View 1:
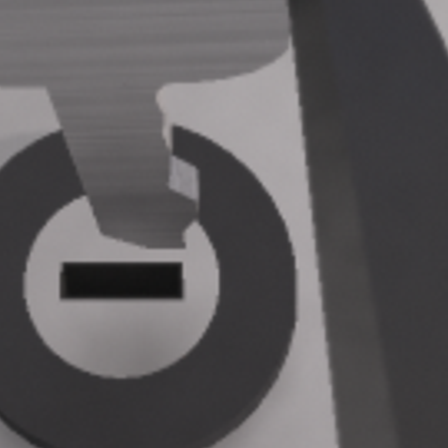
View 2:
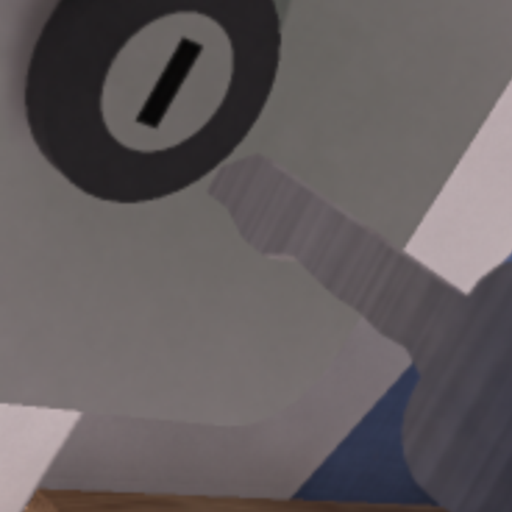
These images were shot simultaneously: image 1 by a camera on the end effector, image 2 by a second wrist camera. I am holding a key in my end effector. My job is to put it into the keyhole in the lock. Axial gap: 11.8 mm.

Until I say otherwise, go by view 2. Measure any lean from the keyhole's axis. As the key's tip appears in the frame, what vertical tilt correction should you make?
Tip tilted up
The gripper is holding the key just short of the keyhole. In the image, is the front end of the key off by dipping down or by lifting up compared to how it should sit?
down
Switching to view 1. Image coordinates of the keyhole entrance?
(121, 280)
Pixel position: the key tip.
(167, 232)
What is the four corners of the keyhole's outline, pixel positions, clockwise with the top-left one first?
(60, 261), (183, 261), (183, 300), (59, 300)
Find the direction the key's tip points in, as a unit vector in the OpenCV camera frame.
[0.14, 0.54, 0.83]
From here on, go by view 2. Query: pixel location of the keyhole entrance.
(169, 83)
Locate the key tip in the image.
(221, 182)
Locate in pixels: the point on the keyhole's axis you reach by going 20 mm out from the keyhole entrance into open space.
(303, 196)
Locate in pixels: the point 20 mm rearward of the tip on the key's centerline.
(371, 290)
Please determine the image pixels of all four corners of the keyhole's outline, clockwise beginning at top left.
(182, 36), (203, 45), (156, 128), (134, 120)
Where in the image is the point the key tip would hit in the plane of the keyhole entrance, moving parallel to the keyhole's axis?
(145, 116)
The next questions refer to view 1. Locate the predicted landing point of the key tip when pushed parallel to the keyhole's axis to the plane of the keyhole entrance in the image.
(173, 287)
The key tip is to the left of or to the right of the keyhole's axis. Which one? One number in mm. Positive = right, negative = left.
3.8
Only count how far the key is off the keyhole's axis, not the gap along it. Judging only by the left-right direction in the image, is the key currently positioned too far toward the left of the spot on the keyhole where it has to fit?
No
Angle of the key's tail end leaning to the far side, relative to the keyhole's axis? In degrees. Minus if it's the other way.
0.7
